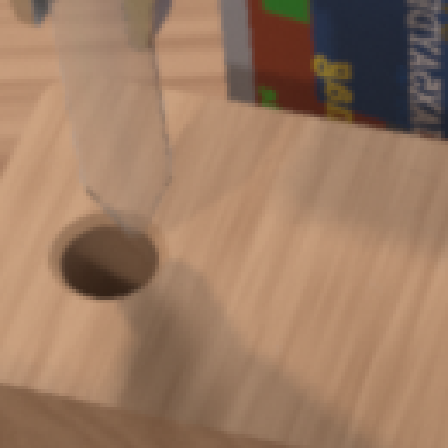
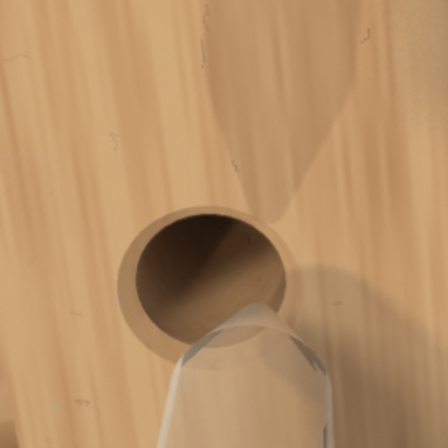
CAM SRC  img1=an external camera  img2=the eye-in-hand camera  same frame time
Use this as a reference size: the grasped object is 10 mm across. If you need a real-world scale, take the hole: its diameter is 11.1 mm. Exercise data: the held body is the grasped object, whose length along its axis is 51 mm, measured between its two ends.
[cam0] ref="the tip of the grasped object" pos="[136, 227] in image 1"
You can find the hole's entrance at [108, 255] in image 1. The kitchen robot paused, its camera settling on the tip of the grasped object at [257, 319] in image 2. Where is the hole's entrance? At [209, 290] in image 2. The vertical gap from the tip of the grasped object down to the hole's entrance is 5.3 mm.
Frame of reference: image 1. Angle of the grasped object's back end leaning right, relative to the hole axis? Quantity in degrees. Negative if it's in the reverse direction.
-1

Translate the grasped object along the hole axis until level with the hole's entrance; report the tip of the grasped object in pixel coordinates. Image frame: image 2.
[259, 281]

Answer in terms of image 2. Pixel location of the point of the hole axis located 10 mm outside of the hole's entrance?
[199, 367]

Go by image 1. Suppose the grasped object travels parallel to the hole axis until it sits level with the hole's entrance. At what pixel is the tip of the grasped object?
[140, 258]

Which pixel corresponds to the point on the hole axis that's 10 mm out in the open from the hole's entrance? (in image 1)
[99, 195]

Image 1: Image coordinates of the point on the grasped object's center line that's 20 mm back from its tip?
[114, 101]

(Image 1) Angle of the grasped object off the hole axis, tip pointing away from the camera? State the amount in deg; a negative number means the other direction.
0

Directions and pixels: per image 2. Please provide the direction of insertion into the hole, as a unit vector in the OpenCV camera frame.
[0.00, -0.31, 0.95]

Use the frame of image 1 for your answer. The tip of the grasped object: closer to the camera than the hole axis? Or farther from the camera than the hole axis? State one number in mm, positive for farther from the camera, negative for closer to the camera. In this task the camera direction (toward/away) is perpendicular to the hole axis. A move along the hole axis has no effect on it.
-1.3

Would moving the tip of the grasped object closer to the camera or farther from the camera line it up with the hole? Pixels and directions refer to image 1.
Farther

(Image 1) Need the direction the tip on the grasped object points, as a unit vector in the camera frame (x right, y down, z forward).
[0.06, 0.64, 0.76]

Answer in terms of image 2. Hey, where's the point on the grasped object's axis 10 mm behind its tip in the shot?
[249, 406]
